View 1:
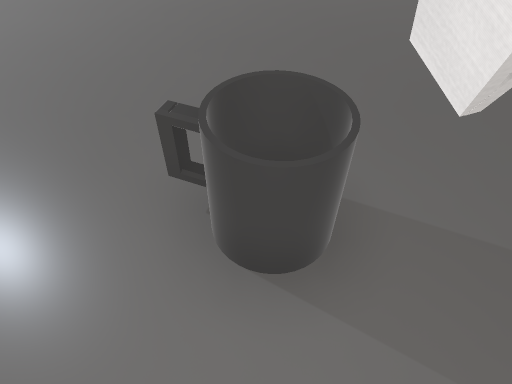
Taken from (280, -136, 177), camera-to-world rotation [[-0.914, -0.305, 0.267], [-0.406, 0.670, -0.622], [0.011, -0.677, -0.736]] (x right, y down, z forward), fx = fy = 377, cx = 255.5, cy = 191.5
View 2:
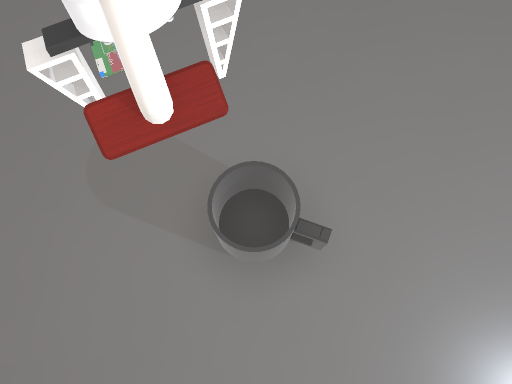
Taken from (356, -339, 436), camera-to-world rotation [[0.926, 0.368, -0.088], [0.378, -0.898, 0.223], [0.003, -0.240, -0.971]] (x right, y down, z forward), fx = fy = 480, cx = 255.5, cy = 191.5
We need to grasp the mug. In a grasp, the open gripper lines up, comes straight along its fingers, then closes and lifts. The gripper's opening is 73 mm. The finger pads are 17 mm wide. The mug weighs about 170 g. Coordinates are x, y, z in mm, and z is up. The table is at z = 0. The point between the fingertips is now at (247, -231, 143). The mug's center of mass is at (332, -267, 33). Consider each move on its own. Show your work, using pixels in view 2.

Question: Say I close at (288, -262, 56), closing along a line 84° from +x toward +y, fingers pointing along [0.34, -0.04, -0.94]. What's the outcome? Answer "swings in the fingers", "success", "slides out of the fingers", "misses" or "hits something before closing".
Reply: Open fingertips: (189, 227) and (234, 151)
Their height above the table: 56 mm
Way in: clear.
The fingers overlap it by 13 mm from their tips.
They meet a corner or a slope.
That's too steep for friction to hold.
Answer: slides out of the fingers

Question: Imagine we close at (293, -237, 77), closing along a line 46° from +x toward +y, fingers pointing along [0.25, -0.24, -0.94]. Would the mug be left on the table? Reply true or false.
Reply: Open fingertips: (185, 172) and (271, 137)
Their height above the table: 77 mm
Way in: clear.
Between the pads: nothing. They close 5 mm short of it.
Answer: true

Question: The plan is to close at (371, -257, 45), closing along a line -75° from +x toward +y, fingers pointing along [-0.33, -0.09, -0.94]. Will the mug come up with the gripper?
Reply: Open fingertips: (303, 266) and (312, 180)
Their height above the table: 45 mm
Way in: clear.
The fingers overlap it by 25 mm from their tips.
Width at the pads: 13 mm
Once gripped, the pads press on it head-on.
Weight: about 170 g
Center of mass: (260, 219)
The pads can hold that.
Answer: Yes.

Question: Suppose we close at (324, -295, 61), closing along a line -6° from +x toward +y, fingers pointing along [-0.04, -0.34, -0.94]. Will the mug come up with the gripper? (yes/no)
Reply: Open fingertips: (197, 219) and (278, 263)
Their height above the table: 61 mm
Way in: clear.
The fingers overlap it by 22 mm from their tips.
Width at the pads: 65 mm
Once gripped, the pads press on it about 20° from head-on.
Weight: about 170 g
Center of mass: (260, 219)
The pads can hold that.
Answer: yes

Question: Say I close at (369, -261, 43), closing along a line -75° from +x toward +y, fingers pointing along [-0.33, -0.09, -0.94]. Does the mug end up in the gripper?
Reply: Open fingertips: (300, 271) and (309, 185)
Their height above the table: 43 mm
Way in: clear.
The fingers overlap it by 28 mm from their tips.
Width at the pads: 15 mm
Once gripped, the pads press on it head-on.
Weight: about 170 g
Center of mass: (260, 219)
The pads can hold that.
Answer: Yes.
